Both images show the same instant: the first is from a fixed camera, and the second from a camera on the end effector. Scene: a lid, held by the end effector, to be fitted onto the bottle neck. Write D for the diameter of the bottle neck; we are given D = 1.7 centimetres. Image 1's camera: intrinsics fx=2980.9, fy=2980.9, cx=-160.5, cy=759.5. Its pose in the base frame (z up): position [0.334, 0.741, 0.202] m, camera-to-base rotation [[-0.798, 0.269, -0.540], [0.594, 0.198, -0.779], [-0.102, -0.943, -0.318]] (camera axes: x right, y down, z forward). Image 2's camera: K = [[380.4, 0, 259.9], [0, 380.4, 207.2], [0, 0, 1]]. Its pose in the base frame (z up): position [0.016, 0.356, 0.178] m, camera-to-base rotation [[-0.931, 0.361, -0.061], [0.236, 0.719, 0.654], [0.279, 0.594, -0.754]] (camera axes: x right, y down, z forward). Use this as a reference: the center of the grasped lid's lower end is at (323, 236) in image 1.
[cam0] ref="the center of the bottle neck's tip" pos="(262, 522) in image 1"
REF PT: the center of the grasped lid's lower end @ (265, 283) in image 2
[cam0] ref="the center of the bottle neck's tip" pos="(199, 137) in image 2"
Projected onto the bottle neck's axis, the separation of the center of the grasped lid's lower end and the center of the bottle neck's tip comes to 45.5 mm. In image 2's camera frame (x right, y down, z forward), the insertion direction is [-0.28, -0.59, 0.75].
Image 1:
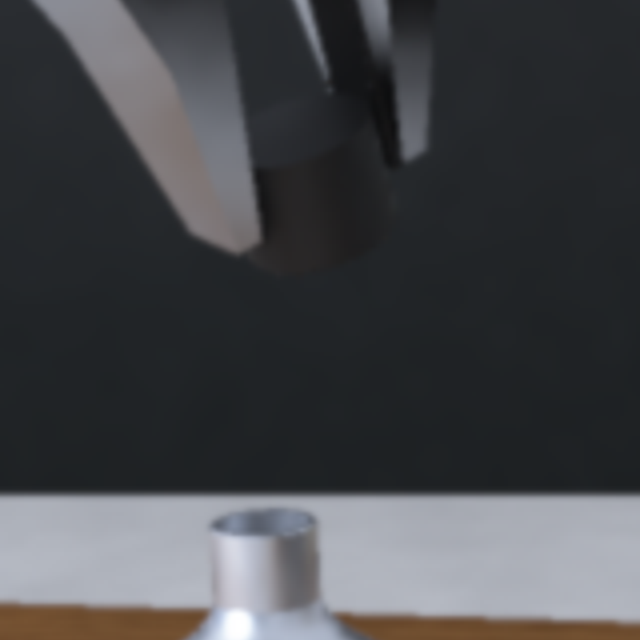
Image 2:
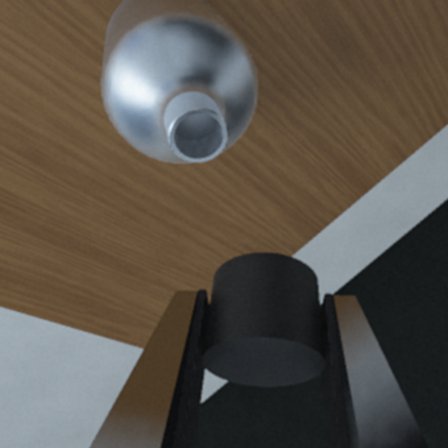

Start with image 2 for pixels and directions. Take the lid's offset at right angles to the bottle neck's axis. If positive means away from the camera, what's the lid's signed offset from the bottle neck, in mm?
+14.0 mm

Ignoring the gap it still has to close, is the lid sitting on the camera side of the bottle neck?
No

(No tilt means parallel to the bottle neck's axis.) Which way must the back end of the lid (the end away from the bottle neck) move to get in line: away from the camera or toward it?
Toward it

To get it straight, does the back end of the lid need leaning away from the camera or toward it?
Toward the camera

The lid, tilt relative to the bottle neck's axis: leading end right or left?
Right

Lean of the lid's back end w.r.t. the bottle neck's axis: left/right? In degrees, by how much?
Left, 19 degrees

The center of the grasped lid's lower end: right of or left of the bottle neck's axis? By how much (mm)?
Right, 2.8 mm

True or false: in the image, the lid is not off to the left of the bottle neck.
True
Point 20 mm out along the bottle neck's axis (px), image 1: (255, 397)
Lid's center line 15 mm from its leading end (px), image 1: (299, 146)
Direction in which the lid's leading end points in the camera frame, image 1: [0.33, 0.79, 0.52]
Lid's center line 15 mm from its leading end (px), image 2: (263, 351)
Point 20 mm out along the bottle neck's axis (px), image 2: (212, 174)
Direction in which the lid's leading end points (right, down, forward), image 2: [0.03, -0.72, 0.69]
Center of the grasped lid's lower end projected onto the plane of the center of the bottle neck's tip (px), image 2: (222, 172)
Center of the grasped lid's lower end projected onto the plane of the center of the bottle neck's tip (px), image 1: (338, 530)
